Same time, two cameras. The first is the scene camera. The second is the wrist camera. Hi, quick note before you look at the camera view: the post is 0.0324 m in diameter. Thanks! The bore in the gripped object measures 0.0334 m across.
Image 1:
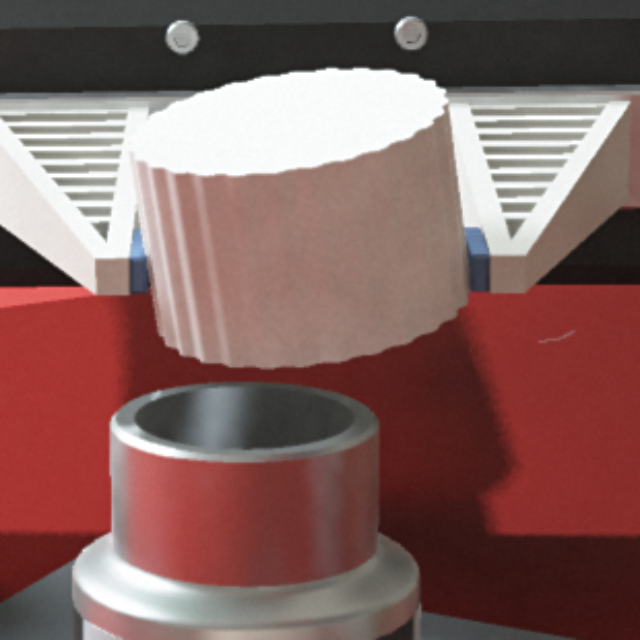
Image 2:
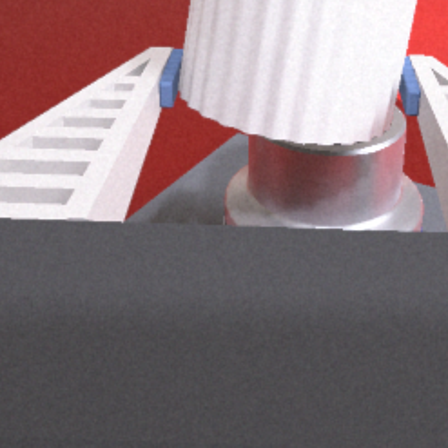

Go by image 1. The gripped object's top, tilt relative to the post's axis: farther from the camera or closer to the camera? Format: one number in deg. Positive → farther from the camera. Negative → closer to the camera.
-7

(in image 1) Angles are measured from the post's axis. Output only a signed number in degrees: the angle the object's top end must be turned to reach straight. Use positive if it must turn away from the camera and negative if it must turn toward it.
7

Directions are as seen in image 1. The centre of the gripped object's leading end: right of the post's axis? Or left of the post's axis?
right

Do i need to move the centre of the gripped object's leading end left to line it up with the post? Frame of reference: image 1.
yes

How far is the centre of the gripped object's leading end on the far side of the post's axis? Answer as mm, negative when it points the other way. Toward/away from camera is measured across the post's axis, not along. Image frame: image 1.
16

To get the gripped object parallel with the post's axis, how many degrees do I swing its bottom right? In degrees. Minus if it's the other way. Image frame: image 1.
-8

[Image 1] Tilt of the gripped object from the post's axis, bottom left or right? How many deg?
right, 8 degrees

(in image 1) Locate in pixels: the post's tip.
[243, 417]

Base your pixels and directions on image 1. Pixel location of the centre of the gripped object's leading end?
[313, 305]

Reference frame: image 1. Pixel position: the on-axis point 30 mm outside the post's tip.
[242, 174]

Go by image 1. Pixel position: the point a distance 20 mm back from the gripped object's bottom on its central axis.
[291, 155]

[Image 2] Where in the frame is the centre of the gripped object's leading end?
[285, 101]

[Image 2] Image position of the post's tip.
[327, 114]

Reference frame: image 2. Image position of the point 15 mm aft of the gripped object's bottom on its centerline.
[299, 22]

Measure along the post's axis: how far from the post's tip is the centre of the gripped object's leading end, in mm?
10 mm

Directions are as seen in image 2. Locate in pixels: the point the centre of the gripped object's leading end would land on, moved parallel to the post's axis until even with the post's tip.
[283, 149]

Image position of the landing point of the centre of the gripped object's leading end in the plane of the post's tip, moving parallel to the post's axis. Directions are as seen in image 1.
[313, 381]

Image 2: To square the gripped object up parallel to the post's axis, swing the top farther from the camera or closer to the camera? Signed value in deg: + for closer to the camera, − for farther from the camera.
7

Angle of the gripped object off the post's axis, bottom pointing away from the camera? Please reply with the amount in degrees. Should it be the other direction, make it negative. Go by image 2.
-7
